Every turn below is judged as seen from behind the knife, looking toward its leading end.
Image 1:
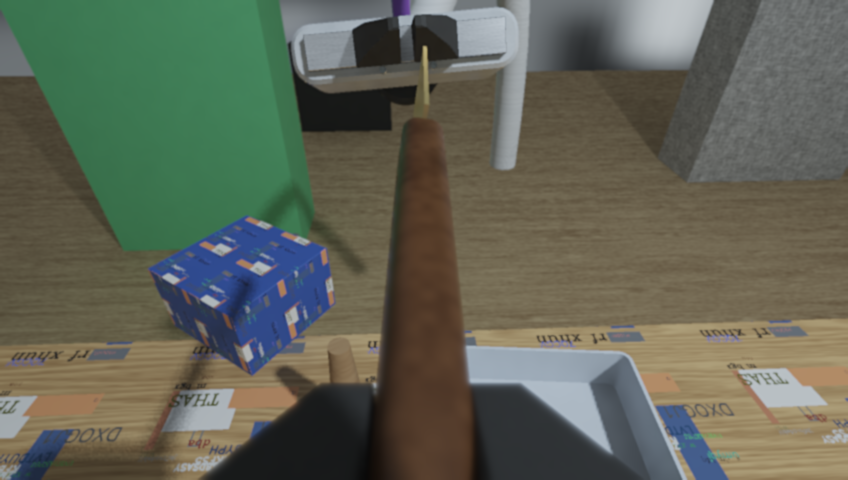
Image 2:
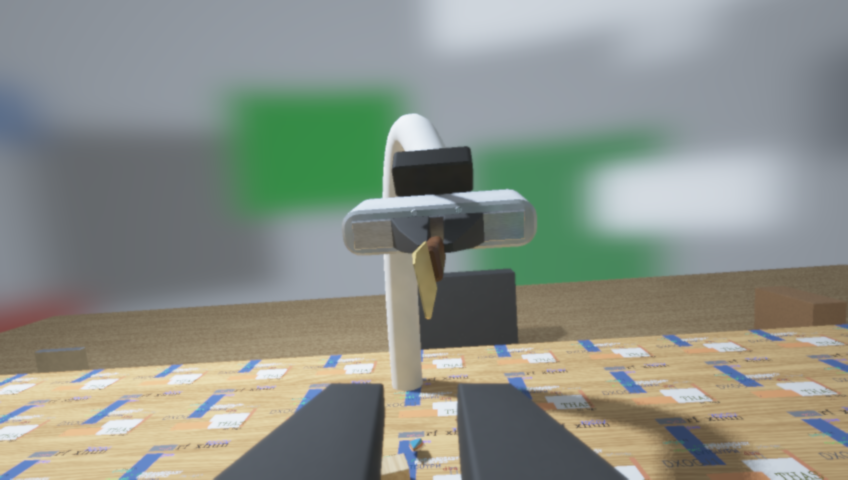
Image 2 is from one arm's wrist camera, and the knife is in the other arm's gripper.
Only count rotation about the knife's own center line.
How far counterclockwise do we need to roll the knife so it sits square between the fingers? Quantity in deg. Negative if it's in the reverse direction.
9
